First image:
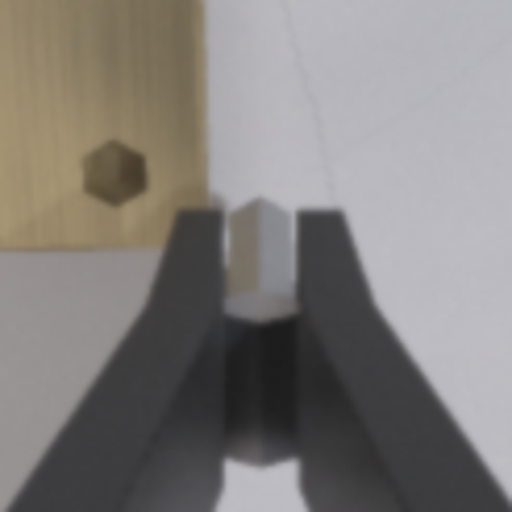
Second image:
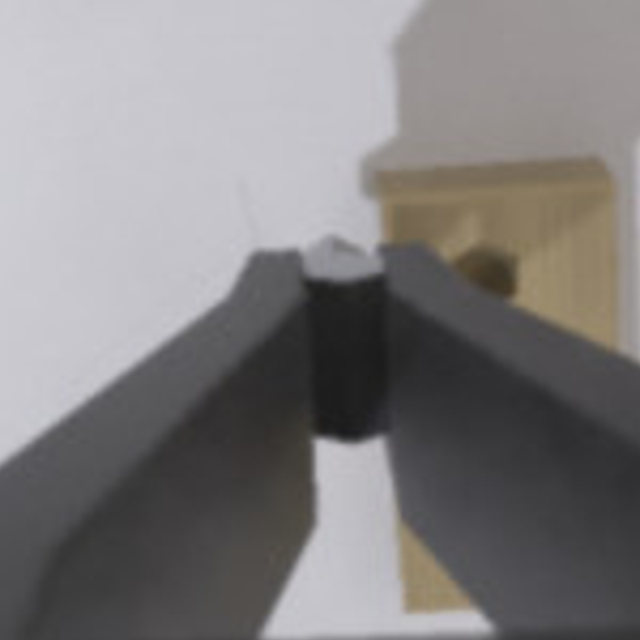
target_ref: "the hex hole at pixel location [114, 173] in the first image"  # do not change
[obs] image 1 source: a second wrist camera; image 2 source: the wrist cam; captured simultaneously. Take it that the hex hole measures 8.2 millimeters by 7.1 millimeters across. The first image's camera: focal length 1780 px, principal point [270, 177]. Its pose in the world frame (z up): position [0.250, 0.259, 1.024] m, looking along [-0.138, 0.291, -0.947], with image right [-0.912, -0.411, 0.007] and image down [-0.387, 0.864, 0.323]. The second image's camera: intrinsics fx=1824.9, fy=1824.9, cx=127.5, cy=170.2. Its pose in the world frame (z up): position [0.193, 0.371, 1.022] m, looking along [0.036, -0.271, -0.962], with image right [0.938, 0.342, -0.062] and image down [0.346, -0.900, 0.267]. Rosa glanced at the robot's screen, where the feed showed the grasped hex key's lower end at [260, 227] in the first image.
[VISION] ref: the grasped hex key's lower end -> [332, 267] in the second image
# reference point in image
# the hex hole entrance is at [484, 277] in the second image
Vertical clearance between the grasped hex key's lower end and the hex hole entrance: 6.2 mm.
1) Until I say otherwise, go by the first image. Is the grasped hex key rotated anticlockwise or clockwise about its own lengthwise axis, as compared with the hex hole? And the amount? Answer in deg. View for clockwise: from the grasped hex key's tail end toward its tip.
1° clockwise
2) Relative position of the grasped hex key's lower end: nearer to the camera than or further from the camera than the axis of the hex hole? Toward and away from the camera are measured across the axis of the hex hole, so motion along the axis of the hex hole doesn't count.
further
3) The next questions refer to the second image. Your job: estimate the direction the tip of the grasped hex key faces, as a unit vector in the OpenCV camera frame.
[0.06, -0.27, 0.96]
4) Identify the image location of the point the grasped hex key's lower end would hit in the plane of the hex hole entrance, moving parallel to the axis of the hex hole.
[329, 248]
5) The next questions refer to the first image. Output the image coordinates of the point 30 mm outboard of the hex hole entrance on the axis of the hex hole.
[90, 275]
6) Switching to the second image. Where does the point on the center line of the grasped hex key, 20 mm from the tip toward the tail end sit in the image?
[342, 339]
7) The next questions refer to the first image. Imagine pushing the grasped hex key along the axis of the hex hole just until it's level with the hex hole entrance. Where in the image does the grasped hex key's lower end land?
[260, 207]
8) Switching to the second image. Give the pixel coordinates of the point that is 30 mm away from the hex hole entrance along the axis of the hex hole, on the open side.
[527, 387]
